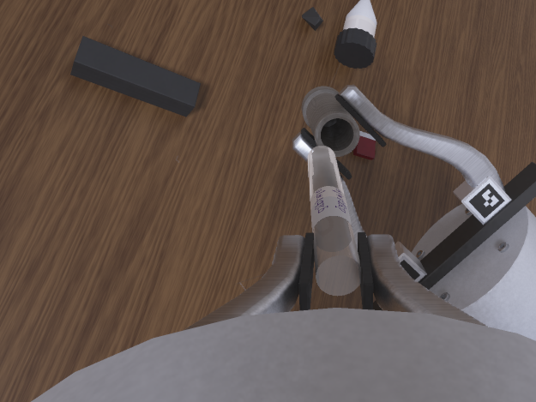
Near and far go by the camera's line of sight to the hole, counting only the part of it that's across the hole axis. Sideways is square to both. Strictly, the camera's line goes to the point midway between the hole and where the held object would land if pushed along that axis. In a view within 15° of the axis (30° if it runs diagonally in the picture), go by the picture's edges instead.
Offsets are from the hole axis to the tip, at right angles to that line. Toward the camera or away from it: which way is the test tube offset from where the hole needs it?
Away
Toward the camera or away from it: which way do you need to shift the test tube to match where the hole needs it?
Toward
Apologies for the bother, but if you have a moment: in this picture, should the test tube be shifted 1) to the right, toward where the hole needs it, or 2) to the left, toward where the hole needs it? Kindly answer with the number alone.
1
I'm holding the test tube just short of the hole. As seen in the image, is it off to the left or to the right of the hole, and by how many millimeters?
To the left, 9.4 mm
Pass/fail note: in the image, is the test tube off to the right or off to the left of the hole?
Off to the left
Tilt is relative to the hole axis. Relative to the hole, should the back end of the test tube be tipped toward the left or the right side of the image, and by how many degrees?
Toward the right side, 4 degrees
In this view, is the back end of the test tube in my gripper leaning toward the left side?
Yes
